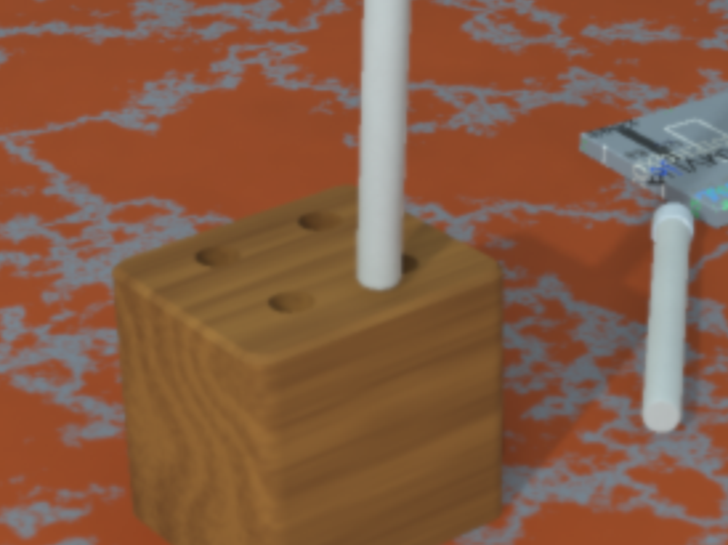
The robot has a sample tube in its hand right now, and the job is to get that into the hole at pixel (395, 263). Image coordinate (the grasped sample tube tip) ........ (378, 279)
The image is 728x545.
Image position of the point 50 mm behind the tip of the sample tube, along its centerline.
(386, 35)
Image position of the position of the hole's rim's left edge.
(372, 264)
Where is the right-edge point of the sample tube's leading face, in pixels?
(398, 280)
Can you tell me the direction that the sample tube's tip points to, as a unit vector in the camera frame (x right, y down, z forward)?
[-0.03, 0.85, 0.53]
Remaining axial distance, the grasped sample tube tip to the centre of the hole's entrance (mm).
1.5 mm
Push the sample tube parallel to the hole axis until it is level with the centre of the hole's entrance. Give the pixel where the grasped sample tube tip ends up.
(378, 286)
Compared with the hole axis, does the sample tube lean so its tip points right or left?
left
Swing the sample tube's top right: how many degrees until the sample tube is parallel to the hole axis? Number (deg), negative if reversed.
-2.8
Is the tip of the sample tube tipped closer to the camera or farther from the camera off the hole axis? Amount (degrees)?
farther, 1.1 deg
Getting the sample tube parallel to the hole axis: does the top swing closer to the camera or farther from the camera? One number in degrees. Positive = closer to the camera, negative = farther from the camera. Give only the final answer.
-1.1
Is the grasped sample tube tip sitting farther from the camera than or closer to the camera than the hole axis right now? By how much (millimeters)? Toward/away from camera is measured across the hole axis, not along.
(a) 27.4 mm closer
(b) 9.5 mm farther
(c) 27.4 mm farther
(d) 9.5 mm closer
d
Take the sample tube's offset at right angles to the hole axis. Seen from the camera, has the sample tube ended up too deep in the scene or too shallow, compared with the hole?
Too shallow
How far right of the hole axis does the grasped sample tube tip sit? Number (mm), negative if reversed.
-3.4
